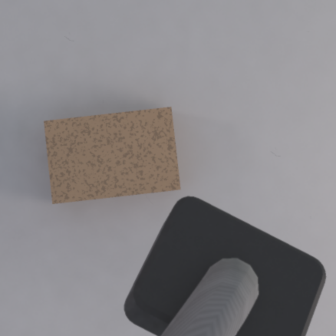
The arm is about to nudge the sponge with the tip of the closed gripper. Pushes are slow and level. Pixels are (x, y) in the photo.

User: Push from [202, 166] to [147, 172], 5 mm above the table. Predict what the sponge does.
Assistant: It slides, and turns clockwise by about 10° (seen from above).
